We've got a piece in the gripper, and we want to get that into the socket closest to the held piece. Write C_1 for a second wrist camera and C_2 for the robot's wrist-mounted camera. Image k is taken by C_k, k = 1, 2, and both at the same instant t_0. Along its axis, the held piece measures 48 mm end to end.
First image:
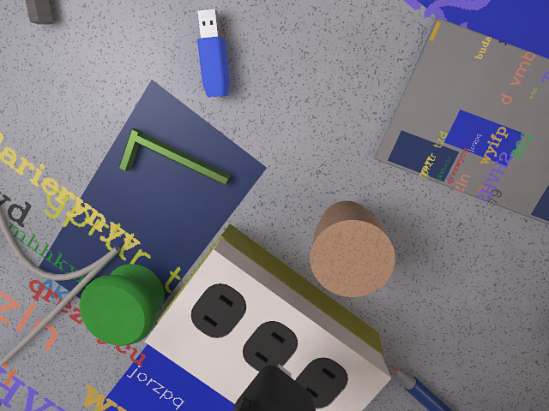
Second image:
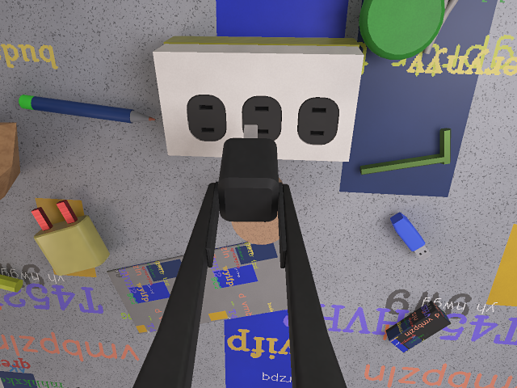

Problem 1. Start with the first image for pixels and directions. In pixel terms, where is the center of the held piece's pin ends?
(274,381)
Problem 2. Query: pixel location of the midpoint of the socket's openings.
(270,347)
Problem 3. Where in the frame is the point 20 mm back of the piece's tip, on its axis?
(274,406)
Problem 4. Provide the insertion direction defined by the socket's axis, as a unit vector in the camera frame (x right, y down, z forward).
[0.03, -0.17, 0.98]
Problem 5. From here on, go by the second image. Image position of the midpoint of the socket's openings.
(261,120)
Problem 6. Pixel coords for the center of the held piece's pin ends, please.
(251,137)
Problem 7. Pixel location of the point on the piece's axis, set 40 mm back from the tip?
(248,191)
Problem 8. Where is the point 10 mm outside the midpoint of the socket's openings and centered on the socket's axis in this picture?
(260,127)
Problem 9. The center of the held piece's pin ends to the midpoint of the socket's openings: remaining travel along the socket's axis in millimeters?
22.9 mm
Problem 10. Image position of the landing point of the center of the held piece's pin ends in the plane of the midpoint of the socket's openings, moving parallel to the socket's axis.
(255,120)
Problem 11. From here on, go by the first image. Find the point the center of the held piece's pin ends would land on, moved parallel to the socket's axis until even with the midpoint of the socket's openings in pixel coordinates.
(275,351)
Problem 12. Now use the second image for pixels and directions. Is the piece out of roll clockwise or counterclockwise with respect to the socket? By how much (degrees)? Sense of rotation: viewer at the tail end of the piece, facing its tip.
Clockwise, 1°
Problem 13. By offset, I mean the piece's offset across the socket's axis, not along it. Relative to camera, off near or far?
Far
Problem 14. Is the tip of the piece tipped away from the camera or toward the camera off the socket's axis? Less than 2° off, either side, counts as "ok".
Toward
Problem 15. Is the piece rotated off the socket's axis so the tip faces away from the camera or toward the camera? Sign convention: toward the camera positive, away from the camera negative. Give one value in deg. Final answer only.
8
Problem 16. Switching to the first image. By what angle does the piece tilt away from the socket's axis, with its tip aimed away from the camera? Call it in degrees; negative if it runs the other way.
10
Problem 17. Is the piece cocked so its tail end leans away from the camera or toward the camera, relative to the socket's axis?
Toward
